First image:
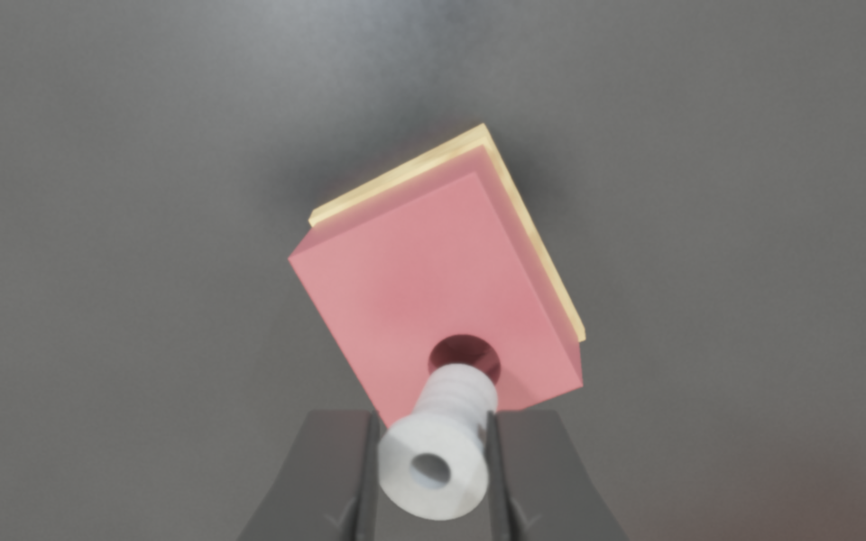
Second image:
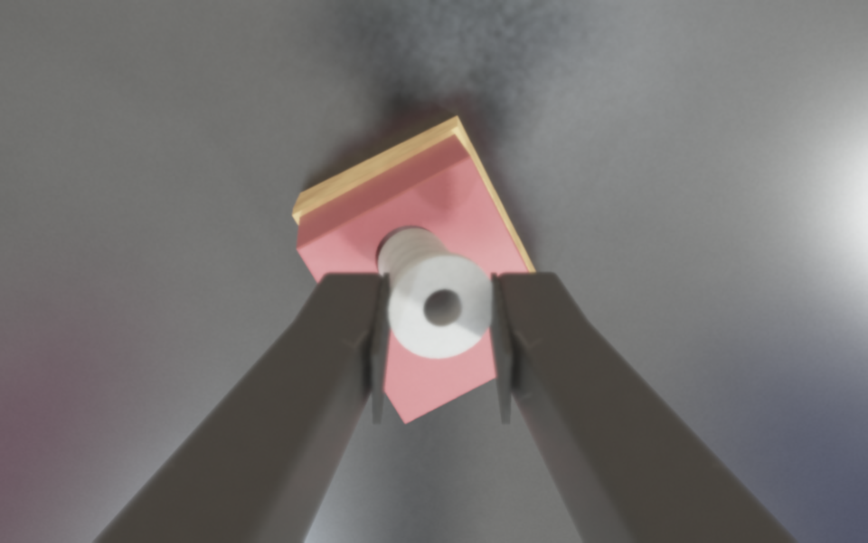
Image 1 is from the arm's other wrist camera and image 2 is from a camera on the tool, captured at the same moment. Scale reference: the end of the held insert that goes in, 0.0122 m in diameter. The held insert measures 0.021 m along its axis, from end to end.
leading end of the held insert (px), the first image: (460, 397)
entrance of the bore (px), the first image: (464, 367)
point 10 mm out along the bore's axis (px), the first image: (459, 396)
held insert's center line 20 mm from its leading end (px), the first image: (432, 466)
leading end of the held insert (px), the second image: (413, 262)
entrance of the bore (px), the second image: (409, 258)
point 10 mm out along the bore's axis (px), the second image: (415, 277)
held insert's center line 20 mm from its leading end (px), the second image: (441, 305)
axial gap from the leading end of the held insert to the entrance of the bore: 7.2 mm
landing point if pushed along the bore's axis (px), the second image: (409, 248)
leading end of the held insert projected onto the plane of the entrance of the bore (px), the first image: (464, 376)
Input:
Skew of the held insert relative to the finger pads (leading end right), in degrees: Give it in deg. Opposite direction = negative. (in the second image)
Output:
-14
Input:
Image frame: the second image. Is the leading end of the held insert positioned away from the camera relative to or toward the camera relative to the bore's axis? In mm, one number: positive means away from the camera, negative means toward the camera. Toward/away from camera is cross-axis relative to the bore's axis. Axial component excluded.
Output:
-1.8
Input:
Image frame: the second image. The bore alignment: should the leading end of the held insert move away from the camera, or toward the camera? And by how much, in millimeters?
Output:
away, 1.8 mm
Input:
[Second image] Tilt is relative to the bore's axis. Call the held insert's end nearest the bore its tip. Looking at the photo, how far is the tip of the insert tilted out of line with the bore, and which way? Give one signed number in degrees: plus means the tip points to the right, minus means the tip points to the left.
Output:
-7°
